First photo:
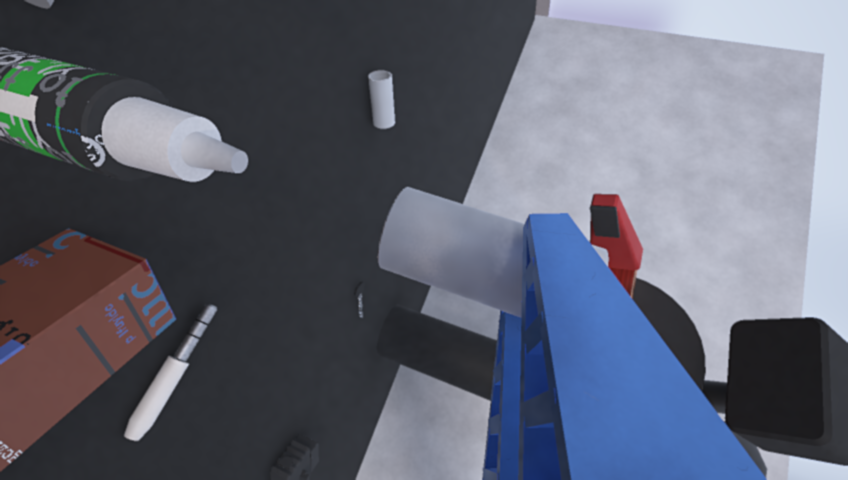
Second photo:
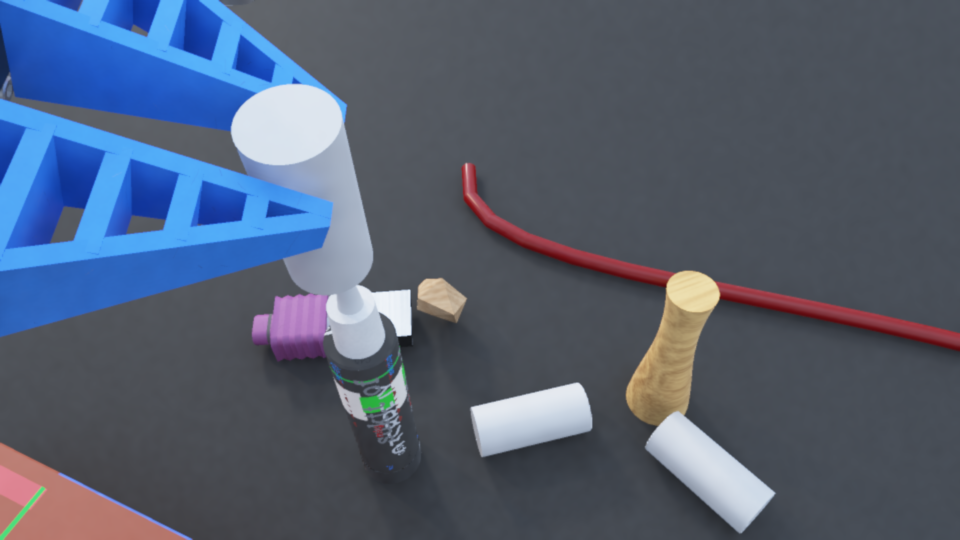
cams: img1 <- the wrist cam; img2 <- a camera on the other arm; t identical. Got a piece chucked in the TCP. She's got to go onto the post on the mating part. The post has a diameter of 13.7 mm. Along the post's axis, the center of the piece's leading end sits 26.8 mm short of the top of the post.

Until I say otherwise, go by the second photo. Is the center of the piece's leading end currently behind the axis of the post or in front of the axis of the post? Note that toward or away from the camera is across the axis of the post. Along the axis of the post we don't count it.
In front
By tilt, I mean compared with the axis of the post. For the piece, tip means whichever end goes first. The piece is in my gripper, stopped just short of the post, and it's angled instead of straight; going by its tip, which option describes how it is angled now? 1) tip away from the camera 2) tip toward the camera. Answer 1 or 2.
1
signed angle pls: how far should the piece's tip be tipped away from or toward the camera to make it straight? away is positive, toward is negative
-6°
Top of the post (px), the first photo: (239, 162)
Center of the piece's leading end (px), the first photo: (394, 227)
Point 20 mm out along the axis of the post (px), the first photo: (333, 189)
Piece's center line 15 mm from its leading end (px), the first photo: (465, 251)
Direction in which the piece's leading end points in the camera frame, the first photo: [-0.93, -0.31, 0.17]
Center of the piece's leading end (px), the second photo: (330, 259)
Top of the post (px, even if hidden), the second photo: (343, 279)
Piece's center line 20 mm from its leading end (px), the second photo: (311, 198)
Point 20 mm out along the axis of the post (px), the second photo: (328, 224)
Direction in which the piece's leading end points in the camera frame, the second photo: [0.00, 0.53, 0.85]
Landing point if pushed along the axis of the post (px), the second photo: (352, 333)
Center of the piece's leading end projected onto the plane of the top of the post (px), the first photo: (284, 194)
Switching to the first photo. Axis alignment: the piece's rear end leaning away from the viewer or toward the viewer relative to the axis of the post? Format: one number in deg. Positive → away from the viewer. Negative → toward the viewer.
6
